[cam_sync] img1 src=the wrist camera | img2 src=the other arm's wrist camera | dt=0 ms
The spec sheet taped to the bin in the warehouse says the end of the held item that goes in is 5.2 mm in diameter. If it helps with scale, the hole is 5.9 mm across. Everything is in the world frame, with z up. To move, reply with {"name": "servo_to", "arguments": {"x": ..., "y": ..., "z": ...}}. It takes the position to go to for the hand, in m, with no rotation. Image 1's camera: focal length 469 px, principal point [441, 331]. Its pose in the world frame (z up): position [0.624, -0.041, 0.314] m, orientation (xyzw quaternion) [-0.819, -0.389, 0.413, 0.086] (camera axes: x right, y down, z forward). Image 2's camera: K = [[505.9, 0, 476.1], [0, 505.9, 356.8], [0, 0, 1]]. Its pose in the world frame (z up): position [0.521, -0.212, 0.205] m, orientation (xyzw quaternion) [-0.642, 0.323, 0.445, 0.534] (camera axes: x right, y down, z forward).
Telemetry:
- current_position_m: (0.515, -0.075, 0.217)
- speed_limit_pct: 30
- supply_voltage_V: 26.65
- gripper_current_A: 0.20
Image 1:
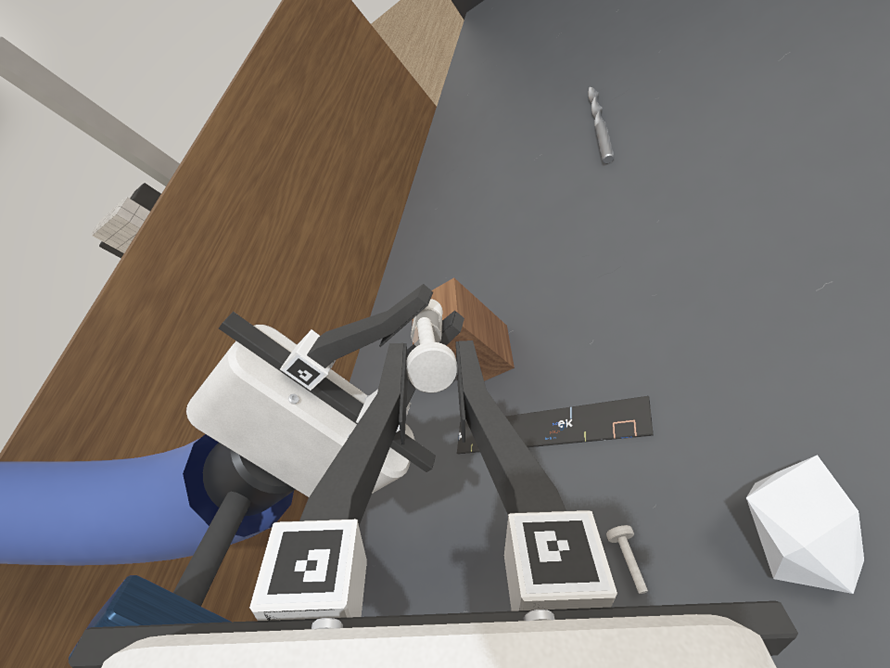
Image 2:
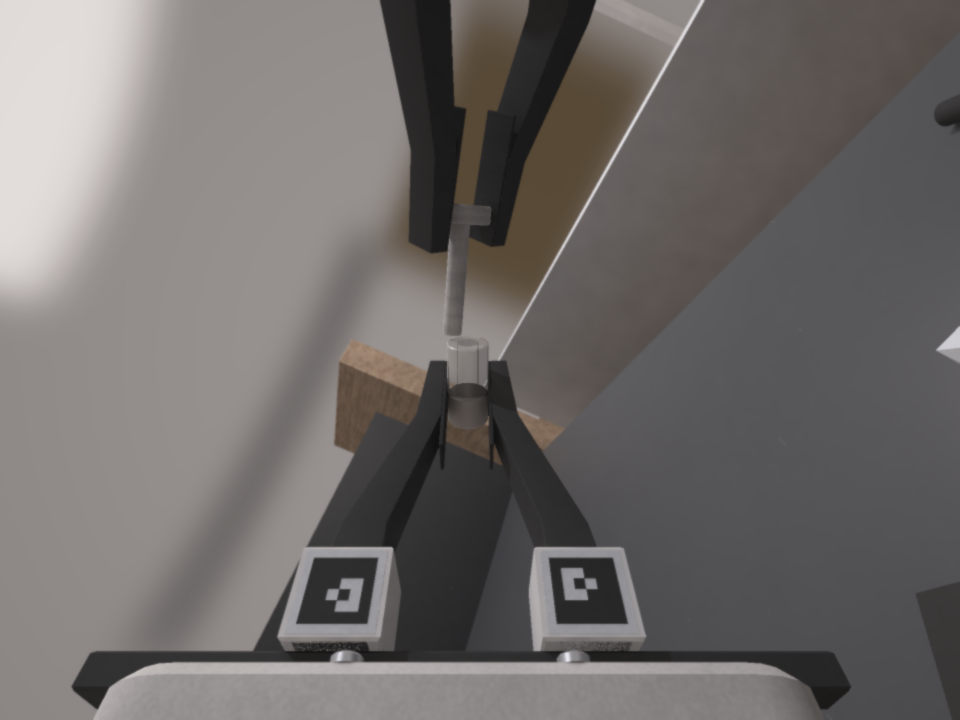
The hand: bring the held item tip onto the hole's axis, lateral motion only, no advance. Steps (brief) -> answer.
Now at (0.515, -0.075, 0.217)
Move by (0.001, -0.004, -0.004)
x: 0.515 + 0.001 = 0.516
y: -0.075 - 0.004 = -0.079
z: 0.217 - 0.004 = 0.213
Answer: {"name": "servo_to", "arguments": {"x": 0.516, "y": -0.079, "z": 0.213}}
